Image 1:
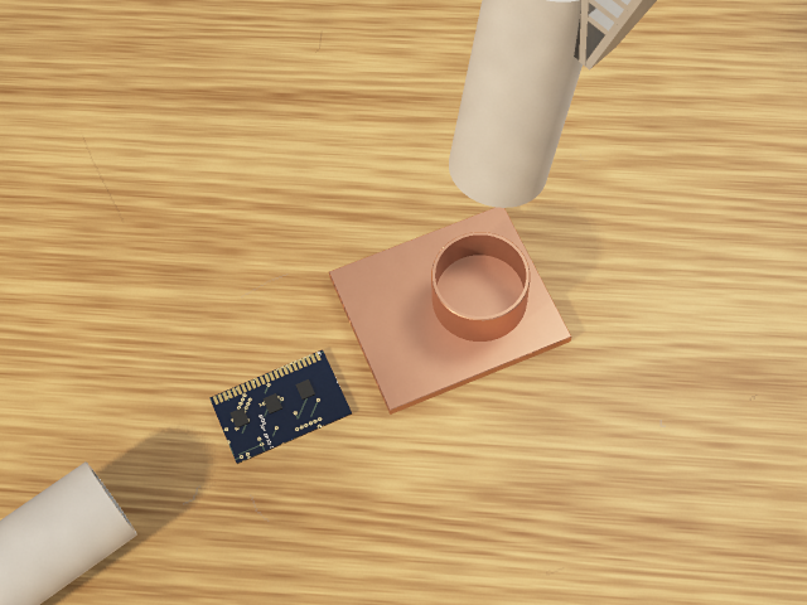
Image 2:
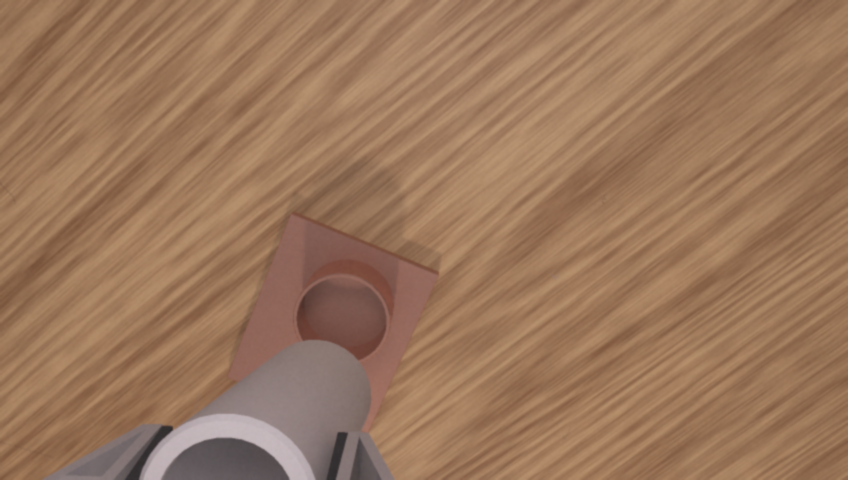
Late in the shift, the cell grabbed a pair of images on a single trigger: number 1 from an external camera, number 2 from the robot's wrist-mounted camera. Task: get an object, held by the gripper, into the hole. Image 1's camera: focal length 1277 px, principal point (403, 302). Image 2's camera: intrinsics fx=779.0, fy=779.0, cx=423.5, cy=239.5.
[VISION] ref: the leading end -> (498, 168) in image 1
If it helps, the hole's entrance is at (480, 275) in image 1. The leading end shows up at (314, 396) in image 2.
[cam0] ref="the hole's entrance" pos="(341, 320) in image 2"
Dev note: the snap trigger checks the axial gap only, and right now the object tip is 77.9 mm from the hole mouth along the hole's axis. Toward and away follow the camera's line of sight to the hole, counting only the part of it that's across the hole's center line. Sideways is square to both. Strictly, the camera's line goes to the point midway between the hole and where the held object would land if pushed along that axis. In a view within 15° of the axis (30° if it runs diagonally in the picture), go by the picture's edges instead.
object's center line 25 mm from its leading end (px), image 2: (298, 417)
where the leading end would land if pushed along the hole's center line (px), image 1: (491, 271)
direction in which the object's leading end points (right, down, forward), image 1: [-0.11, 0.56, 0.82]
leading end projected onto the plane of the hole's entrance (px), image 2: (346, 311)
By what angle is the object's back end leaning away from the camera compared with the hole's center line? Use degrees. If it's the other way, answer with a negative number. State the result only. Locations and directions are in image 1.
+10
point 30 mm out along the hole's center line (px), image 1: (482, 239)
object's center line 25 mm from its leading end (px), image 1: (511, 117)
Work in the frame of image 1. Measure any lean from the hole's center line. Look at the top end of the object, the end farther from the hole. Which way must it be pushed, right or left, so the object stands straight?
Left
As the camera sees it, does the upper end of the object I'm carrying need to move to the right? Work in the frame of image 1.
No
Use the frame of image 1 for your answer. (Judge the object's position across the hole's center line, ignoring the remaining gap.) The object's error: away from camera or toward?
Away from the camera.
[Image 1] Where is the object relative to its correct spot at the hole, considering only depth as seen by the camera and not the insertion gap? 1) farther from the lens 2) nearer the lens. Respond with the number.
1
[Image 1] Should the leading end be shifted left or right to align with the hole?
left
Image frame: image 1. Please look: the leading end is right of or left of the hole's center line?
right
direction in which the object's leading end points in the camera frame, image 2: [0.04, -0.02, 1.00]
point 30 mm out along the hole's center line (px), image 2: (330, 349)
